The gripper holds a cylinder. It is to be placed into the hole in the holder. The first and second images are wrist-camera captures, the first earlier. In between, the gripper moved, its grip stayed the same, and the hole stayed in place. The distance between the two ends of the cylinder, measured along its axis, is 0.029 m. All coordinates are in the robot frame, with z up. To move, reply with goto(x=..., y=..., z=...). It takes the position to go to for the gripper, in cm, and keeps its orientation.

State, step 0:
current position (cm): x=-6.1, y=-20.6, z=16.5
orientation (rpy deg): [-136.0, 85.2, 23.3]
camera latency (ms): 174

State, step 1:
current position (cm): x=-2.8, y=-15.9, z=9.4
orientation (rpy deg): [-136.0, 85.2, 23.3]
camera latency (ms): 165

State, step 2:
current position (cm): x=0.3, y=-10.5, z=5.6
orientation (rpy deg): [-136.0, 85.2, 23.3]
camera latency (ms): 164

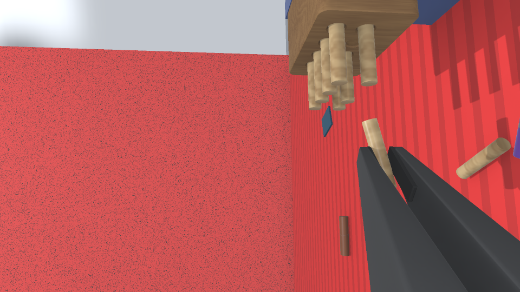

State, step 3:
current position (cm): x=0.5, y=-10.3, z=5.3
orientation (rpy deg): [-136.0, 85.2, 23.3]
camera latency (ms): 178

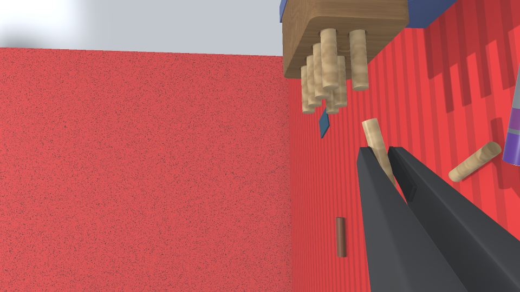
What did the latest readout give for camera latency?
178 ms
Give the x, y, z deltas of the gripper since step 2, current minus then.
x=0.2, y=0.2, z=-0.3
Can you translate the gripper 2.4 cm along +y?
goto(x=0.5, y=-7.9, z=5.3)
